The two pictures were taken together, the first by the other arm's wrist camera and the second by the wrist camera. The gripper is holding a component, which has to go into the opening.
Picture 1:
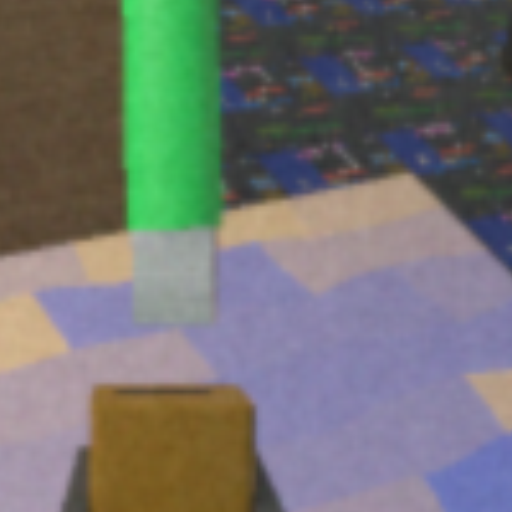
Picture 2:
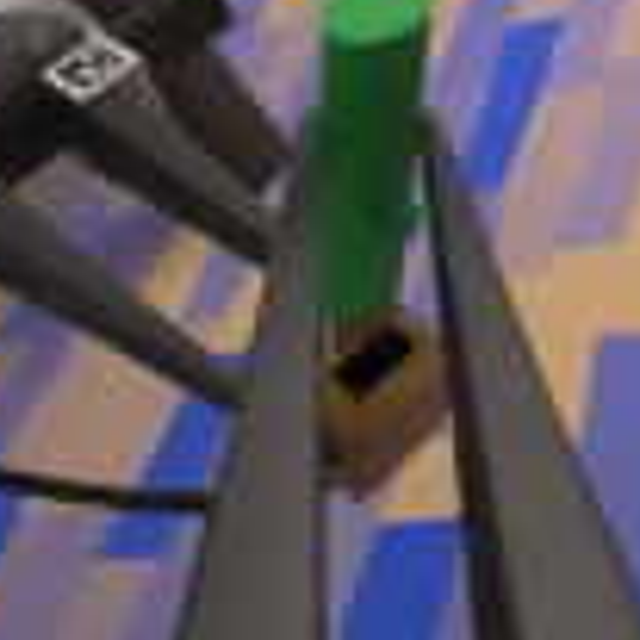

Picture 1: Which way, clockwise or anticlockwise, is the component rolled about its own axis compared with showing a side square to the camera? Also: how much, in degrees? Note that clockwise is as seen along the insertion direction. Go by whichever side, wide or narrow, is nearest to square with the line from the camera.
Hard to tell from this view: somewhere between 34 deg clockwise and 4 deg clockwise. A closer look or another angle would help.
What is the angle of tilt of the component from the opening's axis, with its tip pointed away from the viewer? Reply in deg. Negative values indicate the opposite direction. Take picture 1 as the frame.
0
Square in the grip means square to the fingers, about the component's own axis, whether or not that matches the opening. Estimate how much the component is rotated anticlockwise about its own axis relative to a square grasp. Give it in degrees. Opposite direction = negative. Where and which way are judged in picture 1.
+31
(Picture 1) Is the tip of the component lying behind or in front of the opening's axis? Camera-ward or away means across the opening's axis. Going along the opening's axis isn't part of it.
In front
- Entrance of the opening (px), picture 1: (163, 391)
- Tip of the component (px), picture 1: (176, 324)
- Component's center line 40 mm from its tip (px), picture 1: (171, 47)
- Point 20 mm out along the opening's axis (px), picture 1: (163, 254)
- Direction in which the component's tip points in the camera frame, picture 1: [0.02, 1.00, -0.03]
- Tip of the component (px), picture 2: (356, 330)
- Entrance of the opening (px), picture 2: (374, 360)
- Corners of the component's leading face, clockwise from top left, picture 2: (317, 335), (379, 302), (395, 324), (332, 357)
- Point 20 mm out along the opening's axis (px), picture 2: (378, 302)
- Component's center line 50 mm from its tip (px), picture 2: (368, 147)
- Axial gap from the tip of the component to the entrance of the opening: 0.010 m
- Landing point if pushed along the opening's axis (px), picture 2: (355, 357)
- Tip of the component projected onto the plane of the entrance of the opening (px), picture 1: (176, 393)
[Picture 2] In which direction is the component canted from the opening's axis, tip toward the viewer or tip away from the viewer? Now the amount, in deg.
Toward, 1 deg
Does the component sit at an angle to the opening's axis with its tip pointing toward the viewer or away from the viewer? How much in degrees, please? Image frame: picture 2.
Toward, 1 deg
